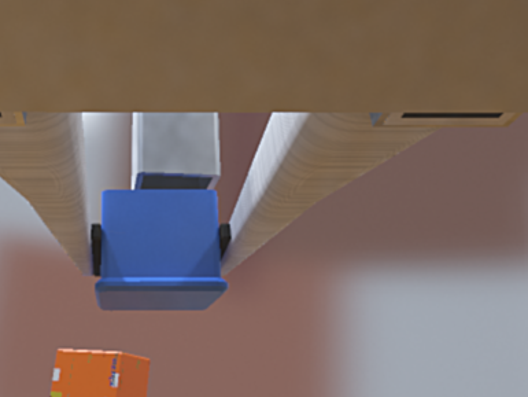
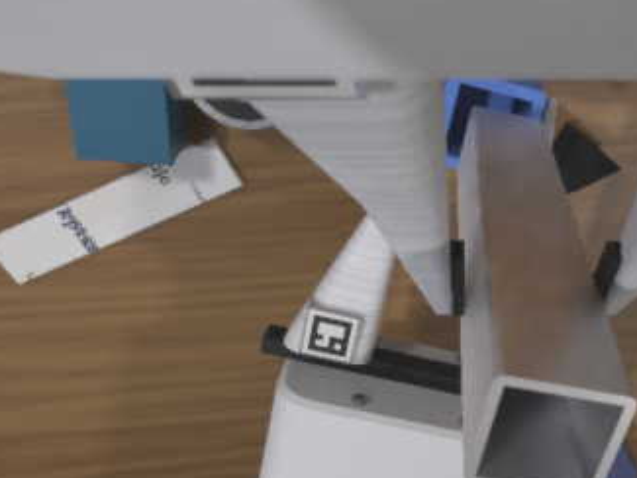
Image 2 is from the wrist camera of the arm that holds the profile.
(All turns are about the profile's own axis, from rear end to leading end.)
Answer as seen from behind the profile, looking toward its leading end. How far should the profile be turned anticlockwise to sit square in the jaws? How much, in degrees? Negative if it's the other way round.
13
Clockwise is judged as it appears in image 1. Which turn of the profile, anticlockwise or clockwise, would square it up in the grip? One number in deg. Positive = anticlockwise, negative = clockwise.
-13
